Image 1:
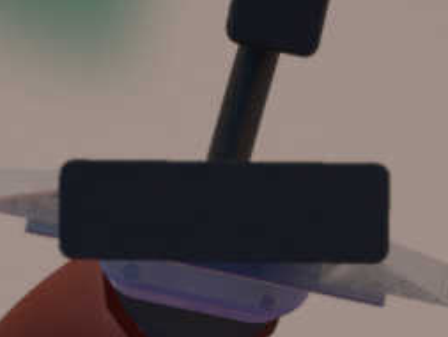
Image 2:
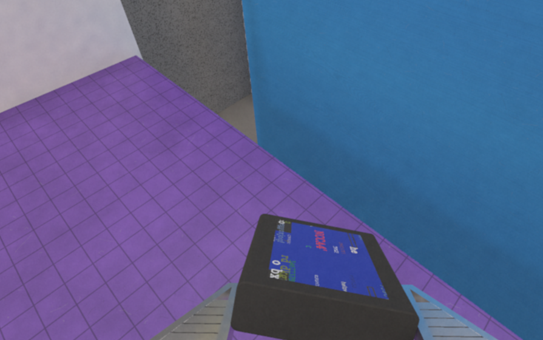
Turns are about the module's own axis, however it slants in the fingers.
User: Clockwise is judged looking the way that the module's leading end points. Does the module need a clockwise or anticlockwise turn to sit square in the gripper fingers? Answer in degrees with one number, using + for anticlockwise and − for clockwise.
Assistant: 11.0
